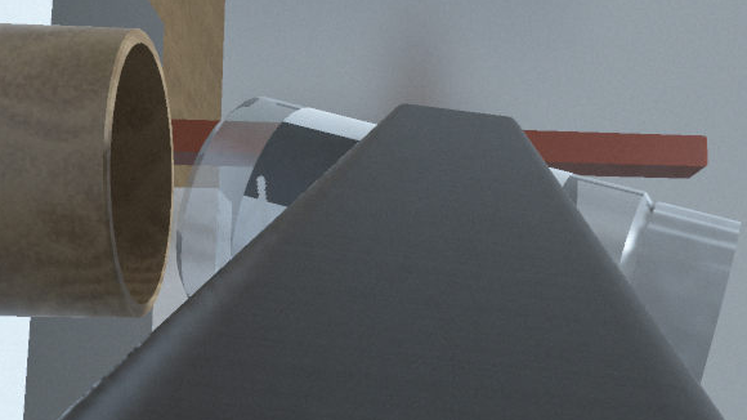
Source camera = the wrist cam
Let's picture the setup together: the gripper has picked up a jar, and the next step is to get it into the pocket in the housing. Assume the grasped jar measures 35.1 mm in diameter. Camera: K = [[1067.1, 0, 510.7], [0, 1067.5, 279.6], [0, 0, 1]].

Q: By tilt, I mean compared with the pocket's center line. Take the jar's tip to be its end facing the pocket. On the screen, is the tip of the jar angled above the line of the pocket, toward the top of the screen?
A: Yes
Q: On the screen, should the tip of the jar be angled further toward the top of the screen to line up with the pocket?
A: No
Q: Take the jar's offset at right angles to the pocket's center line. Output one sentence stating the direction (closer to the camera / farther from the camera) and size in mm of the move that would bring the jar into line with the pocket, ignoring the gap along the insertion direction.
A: Move it 7 mm farther from the camera.
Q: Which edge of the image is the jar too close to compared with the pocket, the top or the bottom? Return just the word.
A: bottom
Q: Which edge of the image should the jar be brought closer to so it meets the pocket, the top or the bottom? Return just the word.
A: top
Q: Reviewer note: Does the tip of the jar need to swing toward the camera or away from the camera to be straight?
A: The tip needs to swing 17° toward the camera.
